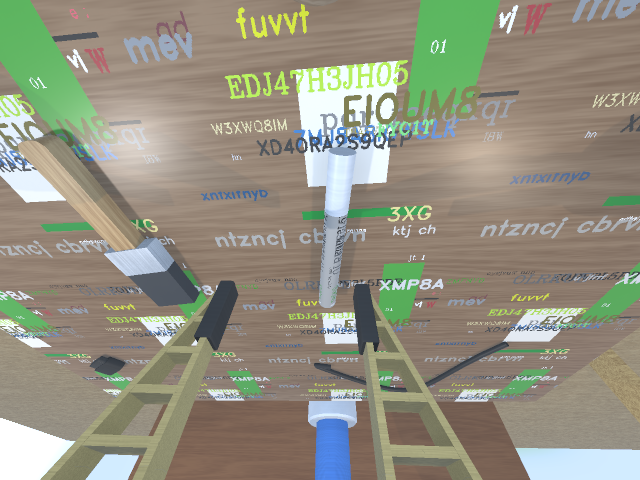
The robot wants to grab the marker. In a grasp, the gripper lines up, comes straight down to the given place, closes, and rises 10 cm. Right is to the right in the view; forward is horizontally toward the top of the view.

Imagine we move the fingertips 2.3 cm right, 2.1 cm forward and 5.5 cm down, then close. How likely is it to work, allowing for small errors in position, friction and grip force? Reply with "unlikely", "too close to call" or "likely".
too close to call
